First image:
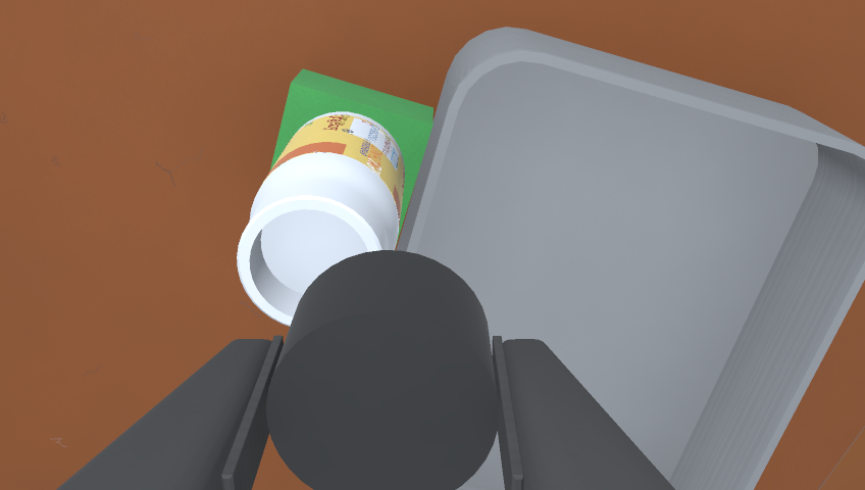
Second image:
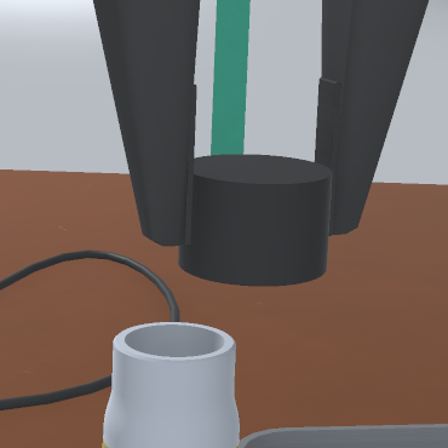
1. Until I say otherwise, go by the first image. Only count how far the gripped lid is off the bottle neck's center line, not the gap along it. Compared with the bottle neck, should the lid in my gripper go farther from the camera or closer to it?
It should go closer to the camera.

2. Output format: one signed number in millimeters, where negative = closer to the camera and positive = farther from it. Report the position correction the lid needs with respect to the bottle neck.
-2.1

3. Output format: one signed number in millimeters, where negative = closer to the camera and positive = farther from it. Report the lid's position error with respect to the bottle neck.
2.1

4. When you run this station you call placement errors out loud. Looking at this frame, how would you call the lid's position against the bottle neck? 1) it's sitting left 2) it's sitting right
2

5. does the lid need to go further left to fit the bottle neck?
yes
